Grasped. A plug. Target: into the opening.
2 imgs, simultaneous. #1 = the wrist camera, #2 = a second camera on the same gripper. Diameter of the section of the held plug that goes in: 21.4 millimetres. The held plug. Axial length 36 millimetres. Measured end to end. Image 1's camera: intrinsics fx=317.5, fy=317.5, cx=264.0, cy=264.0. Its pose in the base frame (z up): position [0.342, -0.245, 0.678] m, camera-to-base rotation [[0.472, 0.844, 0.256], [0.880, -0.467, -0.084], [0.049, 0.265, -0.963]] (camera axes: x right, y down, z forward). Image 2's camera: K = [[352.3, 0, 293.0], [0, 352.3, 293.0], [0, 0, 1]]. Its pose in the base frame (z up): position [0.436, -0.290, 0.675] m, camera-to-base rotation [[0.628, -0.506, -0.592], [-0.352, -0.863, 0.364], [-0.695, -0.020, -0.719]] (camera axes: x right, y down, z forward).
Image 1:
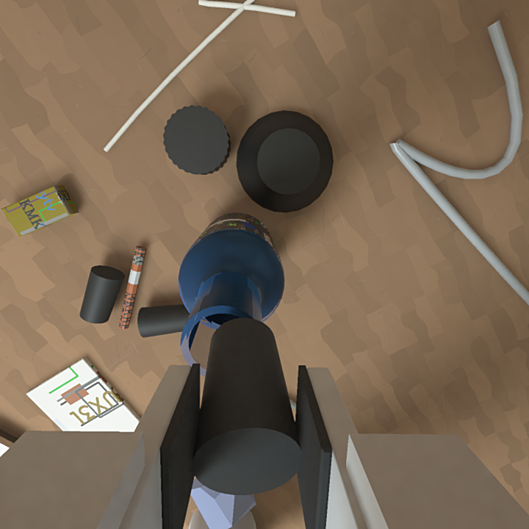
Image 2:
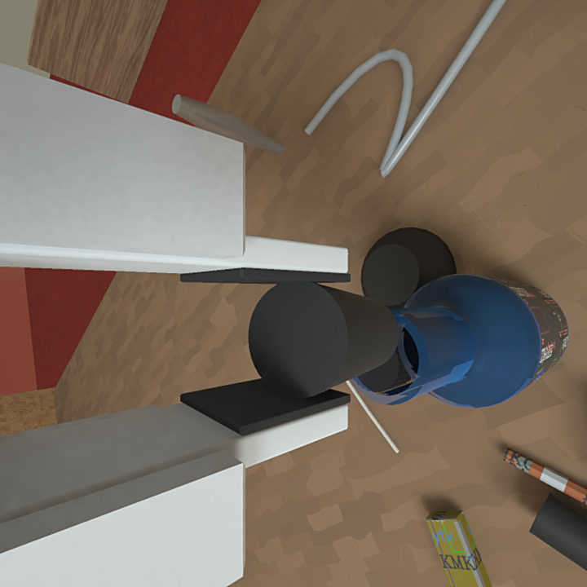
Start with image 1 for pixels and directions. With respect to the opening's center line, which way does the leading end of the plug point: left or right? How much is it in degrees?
4° left

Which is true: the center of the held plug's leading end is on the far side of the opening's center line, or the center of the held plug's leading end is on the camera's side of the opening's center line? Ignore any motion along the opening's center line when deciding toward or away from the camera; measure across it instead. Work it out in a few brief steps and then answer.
Image 1: leading end at (243,344), opening at (222,344)
Image 2: leading end at (363,332), opening at (381,356)
Let g be the gap along the axis, d the offset away from image 1's camera, and s the offset to the right in image 1
s ≈ 6.5 mm
In image 1 it looks -0.8 mm out along the axis: 0.5 g + 0.87 d - 0.05 s = -0.8
In image 2 it looks 3.4 mm out along the axis: 0.51 g - 0.8 d - 0.31 s = 3.4
Solving: g = 5.1 mm, d = -3.5 mm
So: Camera's side

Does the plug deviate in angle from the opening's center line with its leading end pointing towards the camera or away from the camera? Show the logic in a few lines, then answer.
If it were straight, the plug would be seen about 29° from end-on
It's seen about 41° from end-on
Its rear end leans 41 - 29 = 12° away from the camera, so its leading end points towards the camera
So: Towards
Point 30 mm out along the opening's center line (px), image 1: (212,409)
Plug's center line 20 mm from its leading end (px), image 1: (245,398)
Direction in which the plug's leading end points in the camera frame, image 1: [-0.09, -0.45, 0.89]
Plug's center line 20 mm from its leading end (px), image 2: (331,335)
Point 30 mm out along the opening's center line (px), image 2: (312,370)
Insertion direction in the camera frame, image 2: [0.69, 0.02, 0.72]
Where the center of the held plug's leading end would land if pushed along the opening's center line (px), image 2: (372,331)
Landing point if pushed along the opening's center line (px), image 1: (243,336)
